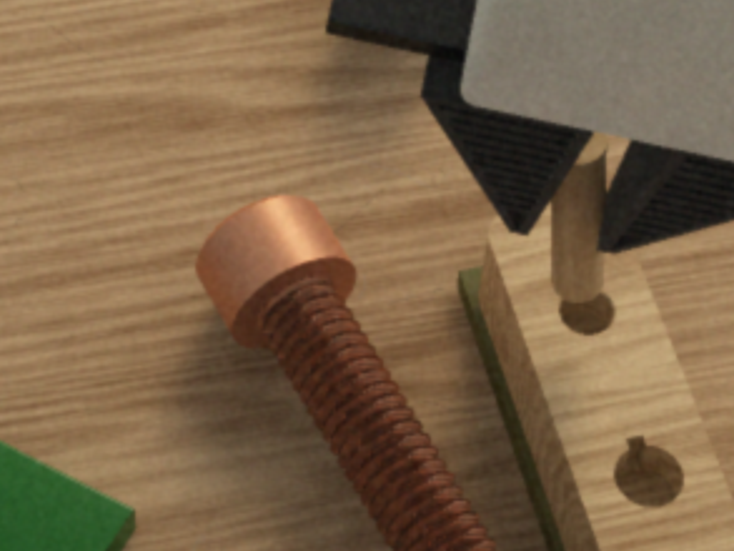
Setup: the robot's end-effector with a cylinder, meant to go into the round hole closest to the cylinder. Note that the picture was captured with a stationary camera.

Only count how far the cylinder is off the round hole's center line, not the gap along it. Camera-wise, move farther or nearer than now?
Farther
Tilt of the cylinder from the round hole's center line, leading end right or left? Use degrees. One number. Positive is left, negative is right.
-7
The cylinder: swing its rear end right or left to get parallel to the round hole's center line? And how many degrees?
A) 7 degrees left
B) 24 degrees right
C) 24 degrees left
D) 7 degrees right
D
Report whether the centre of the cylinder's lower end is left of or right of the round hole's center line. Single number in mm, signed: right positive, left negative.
-3.3
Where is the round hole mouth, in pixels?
[586, 310]
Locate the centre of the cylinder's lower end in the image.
[577, 281]
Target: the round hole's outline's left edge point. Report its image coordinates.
[559, 304]
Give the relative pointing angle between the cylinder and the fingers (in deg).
18 degrees
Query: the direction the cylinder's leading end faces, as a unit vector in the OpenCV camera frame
[0.08, 0.54, 0.84]
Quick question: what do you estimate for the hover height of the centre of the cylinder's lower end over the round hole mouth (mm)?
13.2 mm
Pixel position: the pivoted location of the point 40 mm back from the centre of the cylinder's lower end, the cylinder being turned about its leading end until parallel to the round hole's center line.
[603, 168]
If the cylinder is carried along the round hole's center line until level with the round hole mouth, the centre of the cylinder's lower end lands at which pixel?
[569, 314]
